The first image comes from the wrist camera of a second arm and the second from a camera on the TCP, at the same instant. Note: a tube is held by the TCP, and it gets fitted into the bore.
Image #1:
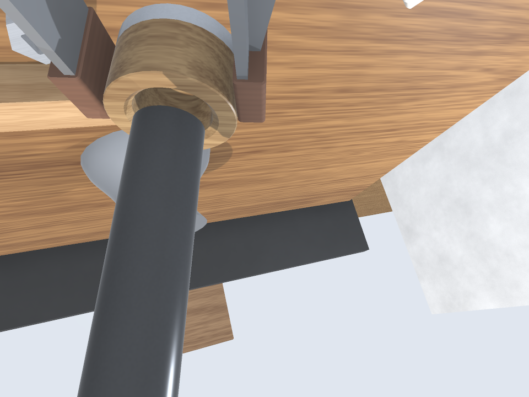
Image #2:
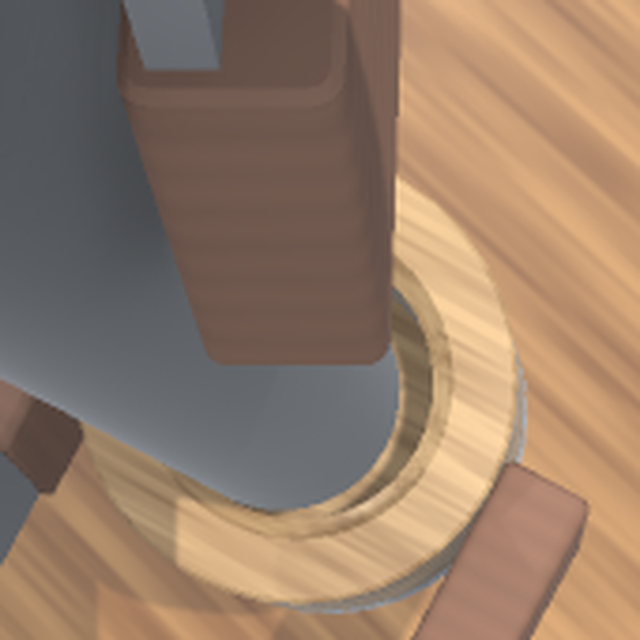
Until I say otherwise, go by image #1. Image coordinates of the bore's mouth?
(172, 118)
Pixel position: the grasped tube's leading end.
(169, 127)
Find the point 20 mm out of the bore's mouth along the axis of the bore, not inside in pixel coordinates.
(164, 174)
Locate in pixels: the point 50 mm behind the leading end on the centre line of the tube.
(144, 293)
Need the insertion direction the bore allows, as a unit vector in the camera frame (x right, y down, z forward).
[0.02, -0.92, 0.38]
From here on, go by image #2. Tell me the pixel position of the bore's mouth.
(295, 379)
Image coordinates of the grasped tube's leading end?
(280, 389)
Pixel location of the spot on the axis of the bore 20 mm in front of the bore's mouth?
(264, 348)
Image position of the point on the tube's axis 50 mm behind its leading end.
(179, 295)
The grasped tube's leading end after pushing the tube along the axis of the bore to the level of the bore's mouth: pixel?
(287, 395)
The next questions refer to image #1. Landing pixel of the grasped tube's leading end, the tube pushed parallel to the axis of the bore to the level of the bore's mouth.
(171, 115)
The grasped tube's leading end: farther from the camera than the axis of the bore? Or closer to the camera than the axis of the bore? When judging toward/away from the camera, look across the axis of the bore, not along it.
Closer
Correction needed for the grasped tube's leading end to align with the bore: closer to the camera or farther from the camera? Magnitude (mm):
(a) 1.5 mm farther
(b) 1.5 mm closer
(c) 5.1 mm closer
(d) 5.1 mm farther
a
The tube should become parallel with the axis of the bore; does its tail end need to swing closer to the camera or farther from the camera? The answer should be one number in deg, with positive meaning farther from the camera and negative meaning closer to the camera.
0
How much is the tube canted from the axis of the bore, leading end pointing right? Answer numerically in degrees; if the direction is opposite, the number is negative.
0
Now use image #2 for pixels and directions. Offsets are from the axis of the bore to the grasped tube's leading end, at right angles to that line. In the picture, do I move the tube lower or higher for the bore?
Move it higher in the picture.
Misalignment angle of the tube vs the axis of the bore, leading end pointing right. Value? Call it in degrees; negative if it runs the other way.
0
